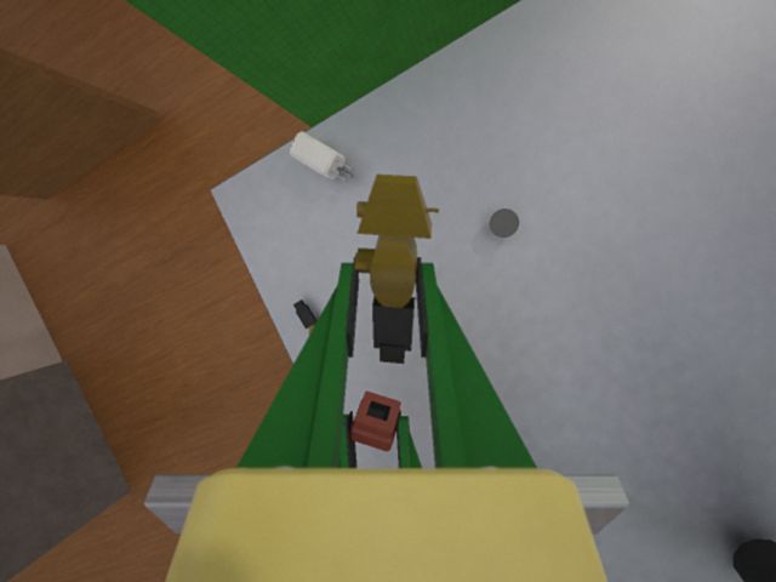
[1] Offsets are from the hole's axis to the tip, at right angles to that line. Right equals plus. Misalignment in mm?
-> 1.1 mm

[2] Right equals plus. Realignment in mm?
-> -1.1 mm

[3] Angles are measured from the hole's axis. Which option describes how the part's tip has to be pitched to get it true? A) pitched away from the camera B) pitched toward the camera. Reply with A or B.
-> A

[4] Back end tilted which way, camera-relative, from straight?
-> Away from the camera.

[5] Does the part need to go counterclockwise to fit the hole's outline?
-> No

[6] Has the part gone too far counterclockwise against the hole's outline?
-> Yes

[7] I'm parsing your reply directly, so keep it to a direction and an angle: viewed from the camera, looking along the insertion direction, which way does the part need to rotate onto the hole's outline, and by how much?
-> clockwise 9°

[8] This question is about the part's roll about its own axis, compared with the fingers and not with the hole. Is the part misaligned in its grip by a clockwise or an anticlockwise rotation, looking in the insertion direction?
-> Clockwise

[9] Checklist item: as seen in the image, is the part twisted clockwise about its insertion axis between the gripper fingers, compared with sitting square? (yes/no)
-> Yes

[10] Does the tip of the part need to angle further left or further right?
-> Further left

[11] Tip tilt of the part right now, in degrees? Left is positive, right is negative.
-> -7°
